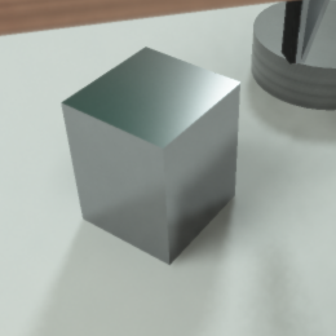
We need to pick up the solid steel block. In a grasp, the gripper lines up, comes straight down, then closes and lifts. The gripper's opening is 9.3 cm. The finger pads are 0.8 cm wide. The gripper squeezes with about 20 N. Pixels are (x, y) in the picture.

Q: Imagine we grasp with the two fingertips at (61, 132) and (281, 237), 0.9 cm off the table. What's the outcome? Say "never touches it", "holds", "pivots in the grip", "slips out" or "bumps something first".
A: holds
